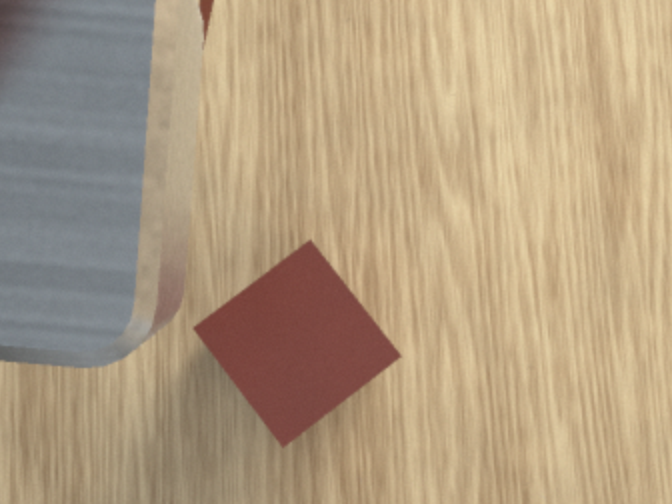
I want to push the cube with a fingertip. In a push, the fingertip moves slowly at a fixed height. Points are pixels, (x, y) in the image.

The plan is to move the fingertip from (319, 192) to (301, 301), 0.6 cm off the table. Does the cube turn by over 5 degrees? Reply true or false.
false
